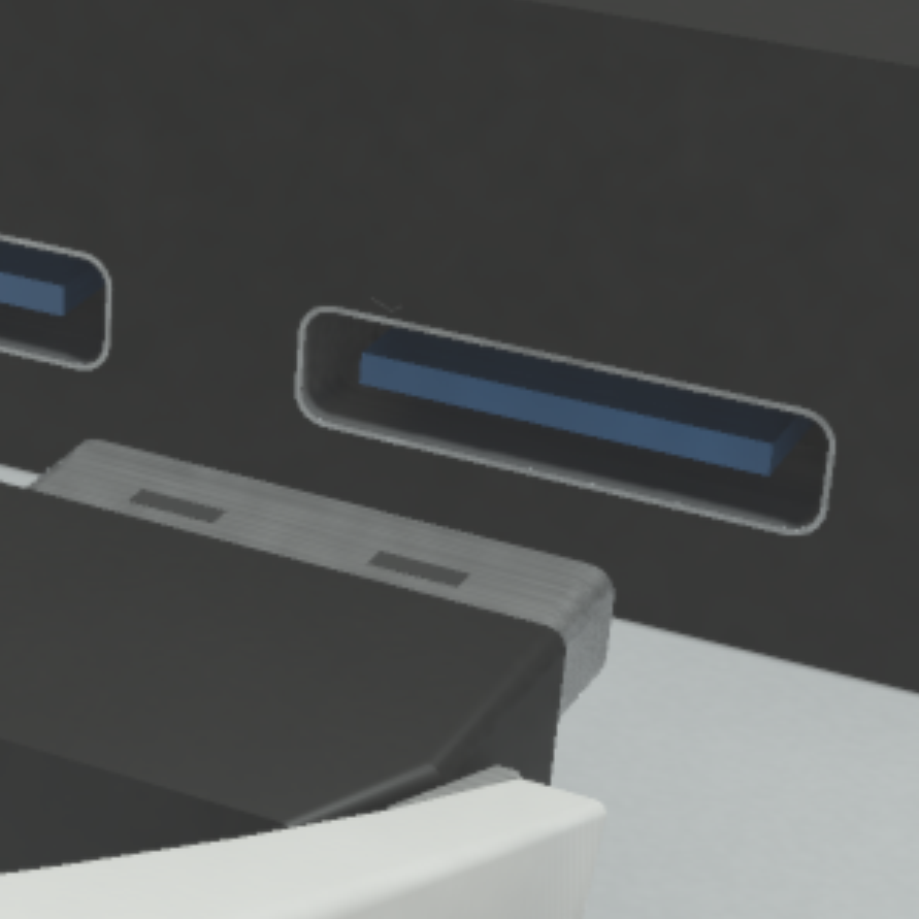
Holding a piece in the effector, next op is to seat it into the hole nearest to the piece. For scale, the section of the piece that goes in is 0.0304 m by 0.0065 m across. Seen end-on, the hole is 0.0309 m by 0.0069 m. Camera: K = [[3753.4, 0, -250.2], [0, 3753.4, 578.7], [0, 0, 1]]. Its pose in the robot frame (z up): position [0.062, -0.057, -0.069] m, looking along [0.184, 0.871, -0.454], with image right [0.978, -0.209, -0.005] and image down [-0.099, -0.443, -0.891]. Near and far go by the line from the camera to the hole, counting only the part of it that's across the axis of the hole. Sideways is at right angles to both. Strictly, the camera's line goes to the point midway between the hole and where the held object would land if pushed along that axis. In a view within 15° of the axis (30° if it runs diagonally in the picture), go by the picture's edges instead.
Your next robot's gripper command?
Move the piece 3 mm toward the bottom of the picture and 2 mm nearer to the camera. Then push it straight in.
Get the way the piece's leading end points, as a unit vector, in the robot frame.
[0.69, 0.72, 0.00]
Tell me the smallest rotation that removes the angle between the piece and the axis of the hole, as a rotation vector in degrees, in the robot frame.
[0, 0, 0]
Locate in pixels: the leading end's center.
(333, 553)
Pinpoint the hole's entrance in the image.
(555, 417)
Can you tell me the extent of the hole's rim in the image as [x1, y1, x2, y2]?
[299, 306, 833, 535]
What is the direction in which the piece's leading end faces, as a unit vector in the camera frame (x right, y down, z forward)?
[0.52, -0.39, 0.76]
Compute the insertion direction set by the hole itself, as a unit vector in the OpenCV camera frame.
[0.52, -0.39, 0.76]
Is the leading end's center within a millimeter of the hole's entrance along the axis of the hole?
no
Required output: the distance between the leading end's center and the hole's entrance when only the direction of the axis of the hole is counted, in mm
22
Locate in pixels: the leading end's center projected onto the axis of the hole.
(400, 570)
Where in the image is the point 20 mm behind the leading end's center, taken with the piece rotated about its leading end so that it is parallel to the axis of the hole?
(165, 712)
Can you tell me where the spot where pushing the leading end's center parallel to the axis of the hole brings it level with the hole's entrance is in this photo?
(492, 403)
